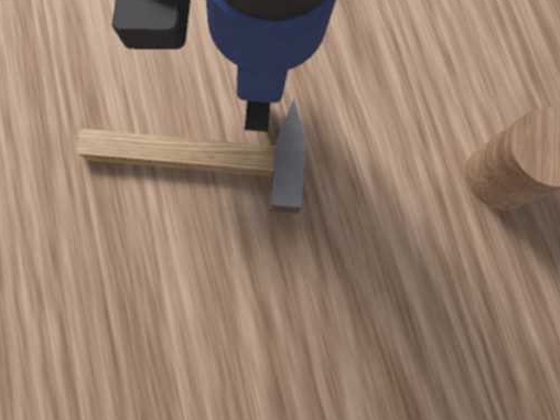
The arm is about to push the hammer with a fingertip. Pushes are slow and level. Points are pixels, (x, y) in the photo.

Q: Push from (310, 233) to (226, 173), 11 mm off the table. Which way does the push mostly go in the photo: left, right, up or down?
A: left

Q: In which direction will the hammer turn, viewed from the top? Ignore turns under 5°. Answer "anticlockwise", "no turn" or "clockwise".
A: clockwise
